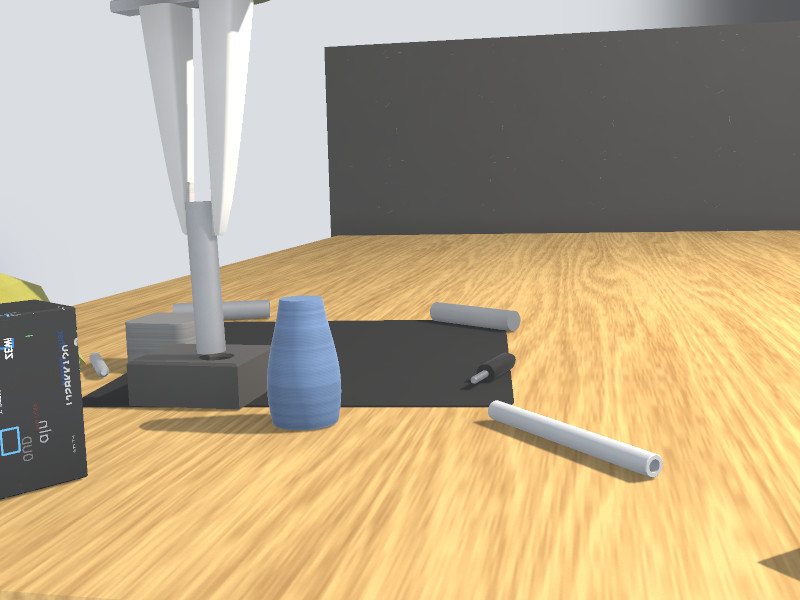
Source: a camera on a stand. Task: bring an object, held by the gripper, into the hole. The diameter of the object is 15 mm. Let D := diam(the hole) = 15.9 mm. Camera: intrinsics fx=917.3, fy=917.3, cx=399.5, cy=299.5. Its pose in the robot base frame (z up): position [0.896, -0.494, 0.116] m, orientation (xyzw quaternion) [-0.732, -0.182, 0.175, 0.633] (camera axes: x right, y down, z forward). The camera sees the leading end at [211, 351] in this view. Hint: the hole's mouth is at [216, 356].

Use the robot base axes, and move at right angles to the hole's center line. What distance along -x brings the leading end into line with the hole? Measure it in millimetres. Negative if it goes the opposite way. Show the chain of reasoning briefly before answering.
Move right ≈ 2.4 mm, along [0.75, 0.66, 0.00]
Move to the far side ≈ 0.5 mm, along [-0.66, 0.75, 0.00]
x: 2.4 × 0.75 + 0.5 × -0.66 = 1.5 mm
Answer: -1.5
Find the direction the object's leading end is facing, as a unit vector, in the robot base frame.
[0.03, 0.00, -1.00]
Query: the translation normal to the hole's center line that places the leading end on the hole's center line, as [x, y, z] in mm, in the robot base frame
[1.5, 2.0, 0.0]
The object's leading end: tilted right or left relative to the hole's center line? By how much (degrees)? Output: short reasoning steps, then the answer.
Leading end at [211, 351]
50 mm back along its center line: [203, 256]
If it were straight, that would be at [206, 256]
The difference has a component of 2.4 px left
At about 1.98 px/mm, that's 2.4 / 1.98 = 1.2 mm
Its top leans asin(1.2 / 50) = 1° that way, so its leading end points right
Answer: right, 1°
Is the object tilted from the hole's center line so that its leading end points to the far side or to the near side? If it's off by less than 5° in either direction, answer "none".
none
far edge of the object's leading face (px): [211, 349]
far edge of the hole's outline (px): [216, 353]
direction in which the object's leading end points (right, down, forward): [0.05, 0.99, 0.12]
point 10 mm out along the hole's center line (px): [215, 337]
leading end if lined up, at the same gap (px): [216, 351]
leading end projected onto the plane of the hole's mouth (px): [211, 357]
